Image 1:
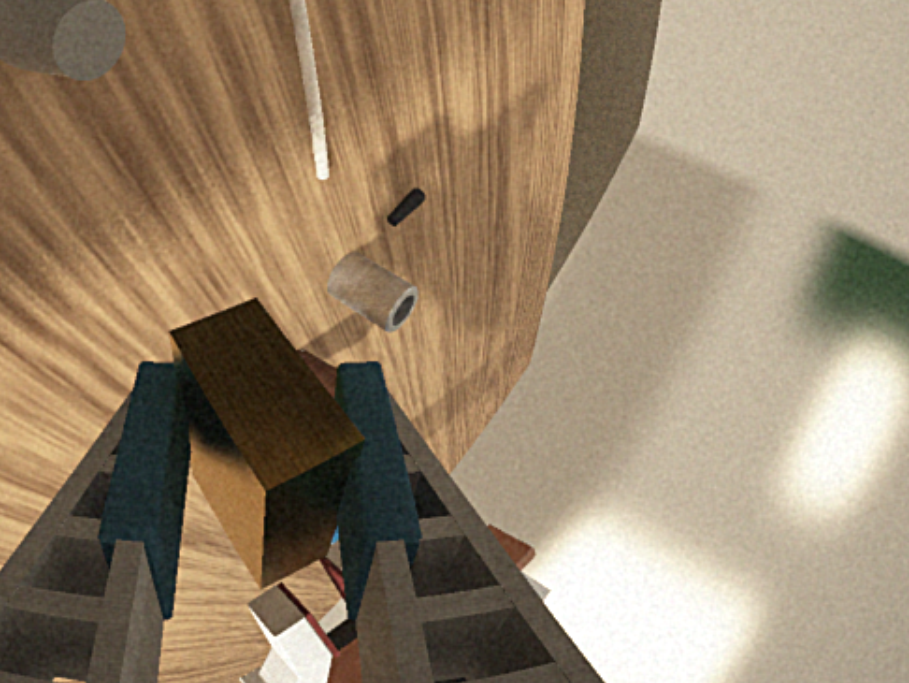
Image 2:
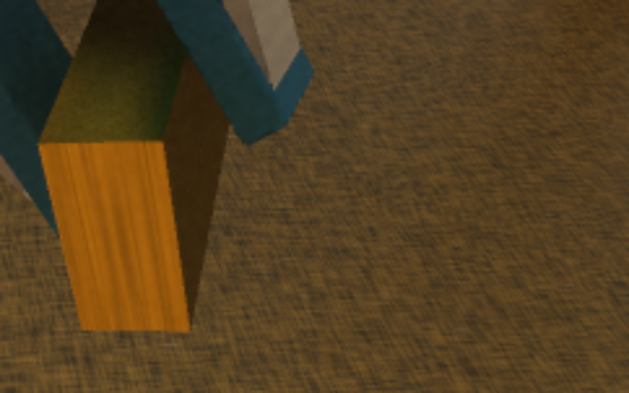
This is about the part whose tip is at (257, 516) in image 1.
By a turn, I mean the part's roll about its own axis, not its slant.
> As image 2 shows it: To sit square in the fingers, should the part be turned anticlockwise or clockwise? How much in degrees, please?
anticlockwise, 29°
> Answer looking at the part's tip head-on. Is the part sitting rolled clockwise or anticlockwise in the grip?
clockwise
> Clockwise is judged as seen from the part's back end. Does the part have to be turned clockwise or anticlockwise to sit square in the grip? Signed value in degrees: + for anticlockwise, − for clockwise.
-29
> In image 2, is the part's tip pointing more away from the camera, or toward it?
toward
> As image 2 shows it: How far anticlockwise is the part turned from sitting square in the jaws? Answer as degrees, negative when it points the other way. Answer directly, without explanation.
-29
